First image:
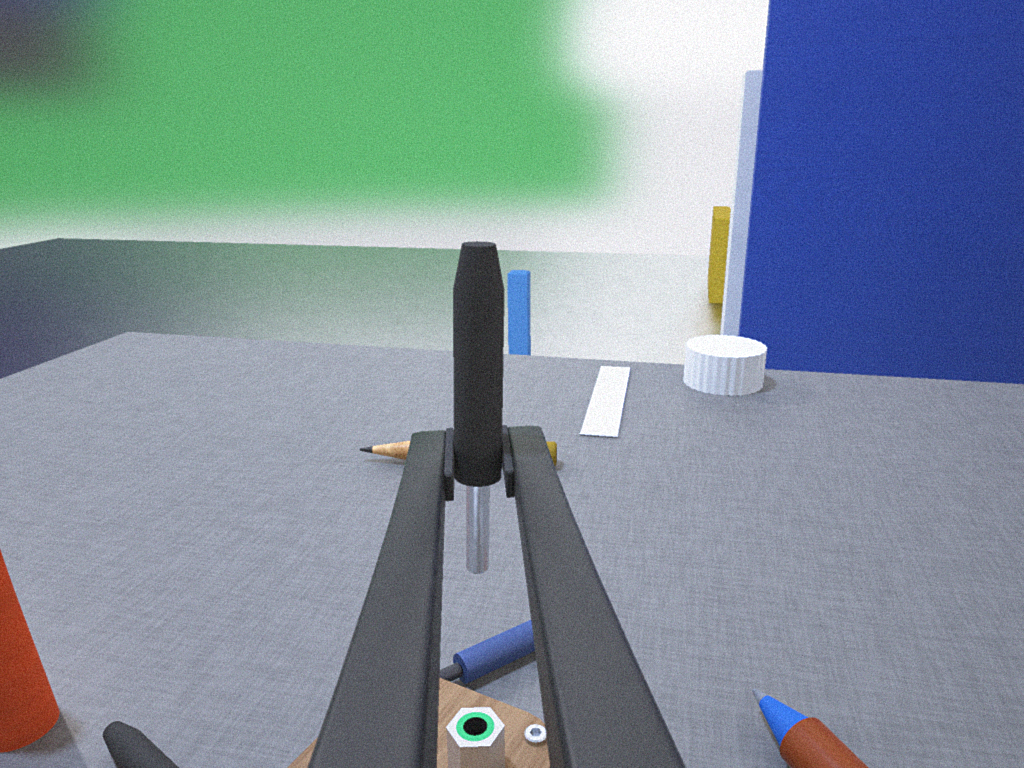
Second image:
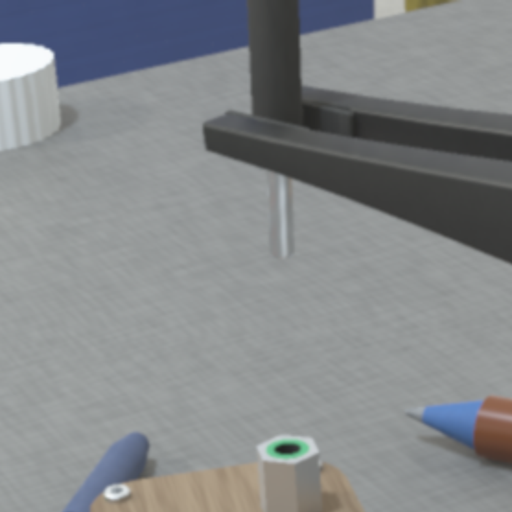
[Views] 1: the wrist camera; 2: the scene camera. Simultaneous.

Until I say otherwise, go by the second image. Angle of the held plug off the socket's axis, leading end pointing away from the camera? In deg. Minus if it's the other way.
-1

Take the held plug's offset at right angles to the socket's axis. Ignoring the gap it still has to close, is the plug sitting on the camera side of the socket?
No

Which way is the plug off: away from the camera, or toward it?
away

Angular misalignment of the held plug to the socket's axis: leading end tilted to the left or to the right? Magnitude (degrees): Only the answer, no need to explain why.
left, 1 degree

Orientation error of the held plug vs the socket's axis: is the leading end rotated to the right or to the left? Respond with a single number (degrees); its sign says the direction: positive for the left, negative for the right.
1
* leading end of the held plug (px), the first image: (477, 569)
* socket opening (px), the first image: (475, 726)
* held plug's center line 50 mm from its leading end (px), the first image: (478, 285)
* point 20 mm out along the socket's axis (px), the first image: (472, 638)
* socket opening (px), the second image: (287, 449)
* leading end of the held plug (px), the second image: (282, 255)
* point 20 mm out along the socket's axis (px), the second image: (280, 340)
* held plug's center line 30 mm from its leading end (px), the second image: (275, 73)
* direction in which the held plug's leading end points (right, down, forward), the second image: [0.09, 0.90, 0.43]
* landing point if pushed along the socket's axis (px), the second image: (293, 446)
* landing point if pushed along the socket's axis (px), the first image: (482, 726)
